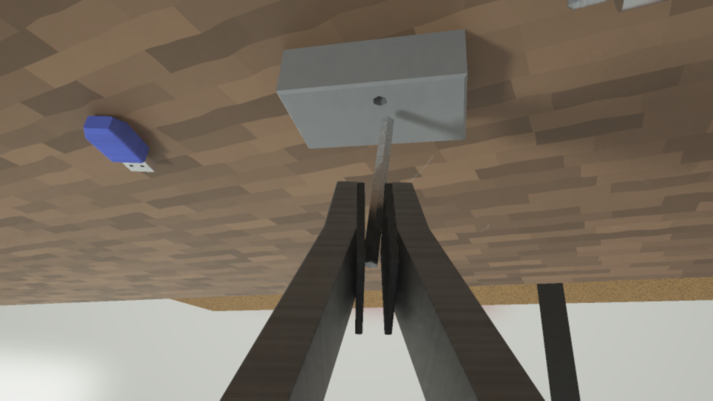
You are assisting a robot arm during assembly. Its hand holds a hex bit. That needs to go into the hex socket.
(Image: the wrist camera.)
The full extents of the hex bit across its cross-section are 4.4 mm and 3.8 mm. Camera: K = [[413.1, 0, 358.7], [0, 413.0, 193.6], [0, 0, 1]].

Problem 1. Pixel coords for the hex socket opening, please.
[379, 101]

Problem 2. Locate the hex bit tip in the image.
[387, 120]

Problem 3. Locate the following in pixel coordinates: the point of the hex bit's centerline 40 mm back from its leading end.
[373, 237]

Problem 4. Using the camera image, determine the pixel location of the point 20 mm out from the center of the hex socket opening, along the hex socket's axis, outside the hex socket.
[376, 157]

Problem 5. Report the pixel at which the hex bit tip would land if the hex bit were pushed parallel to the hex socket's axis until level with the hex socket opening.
[388, 109]

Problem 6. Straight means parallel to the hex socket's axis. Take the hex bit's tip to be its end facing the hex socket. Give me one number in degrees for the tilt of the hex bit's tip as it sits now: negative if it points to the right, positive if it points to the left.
-3°

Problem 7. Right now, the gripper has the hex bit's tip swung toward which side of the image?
Right

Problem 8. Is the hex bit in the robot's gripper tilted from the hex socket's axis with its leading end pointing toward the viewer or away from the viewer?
away

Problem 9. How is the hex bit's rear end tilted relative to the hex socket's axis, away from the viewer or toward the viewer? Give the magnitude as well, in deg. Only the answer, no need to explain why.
toward, 6 degrees

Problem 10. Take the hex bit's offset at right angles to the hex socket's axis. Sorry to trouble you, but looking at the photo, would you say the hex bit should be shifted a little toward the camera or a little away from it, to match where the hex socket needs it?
toward

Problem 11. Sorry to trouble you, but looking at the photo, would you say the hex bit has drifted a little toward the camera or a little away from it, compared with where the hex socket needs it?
away

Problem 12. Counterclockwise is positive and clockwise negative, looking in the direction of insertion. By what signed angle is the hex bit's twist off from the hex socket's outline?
-13°

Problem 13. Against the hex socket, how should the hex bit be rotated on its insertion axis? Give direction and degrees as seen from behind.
Anticlockwise 13°
